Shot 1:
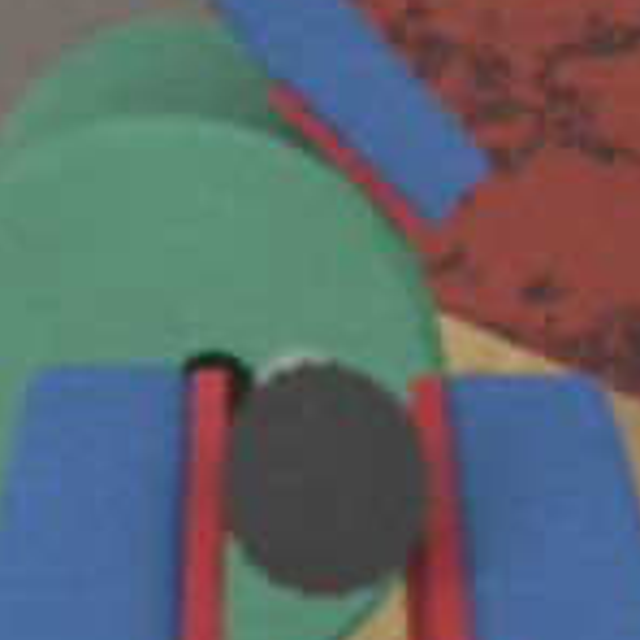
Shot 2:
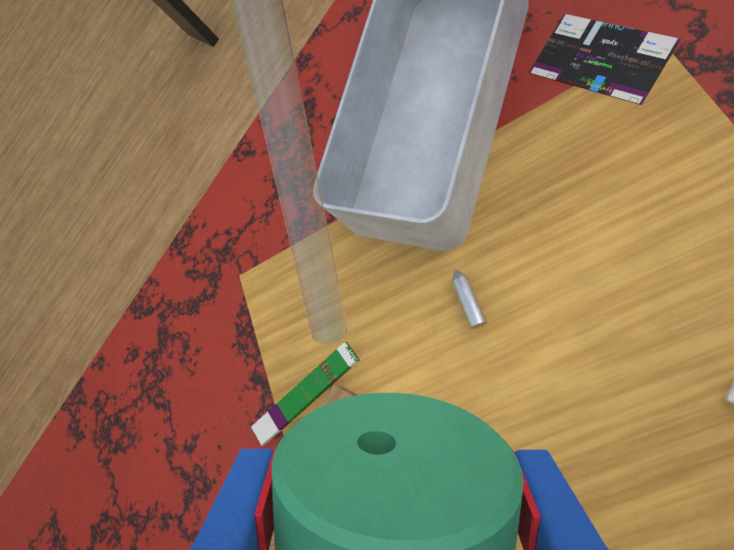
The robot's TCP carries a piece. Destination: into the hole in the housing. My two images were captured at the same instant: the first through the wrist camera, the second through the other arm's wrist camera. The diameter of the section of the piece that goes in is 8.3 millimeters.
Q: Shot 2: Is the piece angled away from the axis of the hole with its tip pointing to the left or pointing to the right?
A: right

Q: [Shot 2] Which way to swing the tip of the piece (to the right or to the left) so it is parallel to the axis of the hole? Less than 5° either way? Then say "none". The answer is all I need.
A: left

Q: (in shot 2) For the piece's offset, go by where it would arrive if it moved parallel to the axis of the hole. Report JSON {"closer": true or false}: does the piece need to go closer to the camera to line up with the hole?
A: {"closer": true}

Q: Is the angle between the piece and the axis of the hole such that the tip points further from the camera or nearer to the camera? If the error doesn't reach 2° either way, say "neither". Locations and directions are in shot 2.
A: further

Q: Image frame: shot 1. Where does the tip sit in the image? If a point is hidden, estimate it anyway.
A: (300, 399)

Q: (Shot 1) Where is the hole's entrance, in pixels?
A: (214, 398)

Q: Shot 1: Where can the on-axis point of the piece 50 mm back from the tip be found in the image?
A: (309, 430)

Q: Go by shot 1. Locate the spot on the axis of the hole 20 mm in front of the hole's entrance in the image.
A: (210, 463)

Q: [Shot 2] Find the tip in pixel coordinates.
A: (330, 334)

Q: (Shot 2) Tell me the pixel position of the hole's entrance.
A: (376, 442)

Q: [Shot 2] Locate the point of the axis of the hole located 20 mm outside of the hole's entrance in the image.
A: (378, 366)

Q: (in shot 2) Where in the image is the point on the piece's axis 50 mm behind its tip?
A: (280, 105)

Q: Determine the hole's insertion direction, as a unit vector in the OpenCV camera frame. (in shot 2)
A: [-0.02, 0.96, 0.26]

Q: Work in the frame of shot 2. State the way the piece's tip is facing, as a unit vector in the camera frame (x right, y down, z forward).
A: [0.15, 0.90, 0.42]

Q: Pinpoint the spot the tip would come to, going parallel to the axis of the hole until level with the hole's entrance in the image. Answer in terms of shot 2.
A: (330, 440)

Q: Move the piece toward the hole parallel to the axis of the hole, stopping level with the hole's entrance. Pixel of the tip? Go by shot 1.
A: (294, 319)
